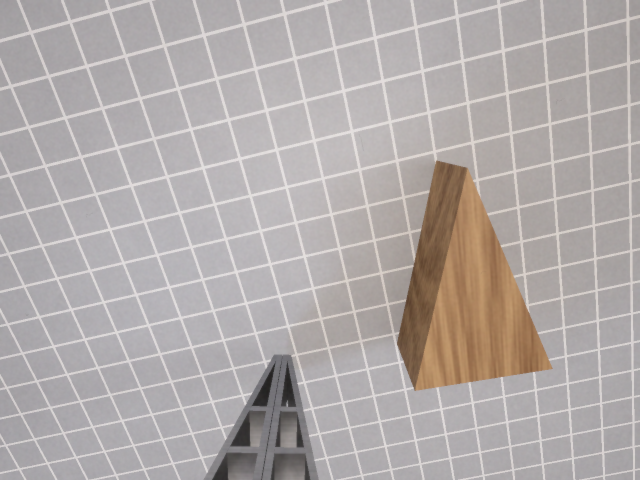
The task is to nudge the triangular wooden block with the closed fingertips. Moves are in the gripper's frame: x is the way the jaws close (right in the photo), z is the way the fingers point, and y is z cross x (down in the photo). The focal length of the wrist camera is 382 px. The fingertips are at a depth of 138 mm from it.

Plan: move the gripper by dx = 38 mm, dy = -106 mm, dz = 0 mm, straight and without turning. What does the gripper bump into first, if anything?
Nothing

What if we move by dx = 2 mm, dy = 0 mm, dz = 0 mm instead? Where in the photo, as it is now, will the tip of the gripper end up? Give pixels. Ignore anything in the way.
(286, 374)
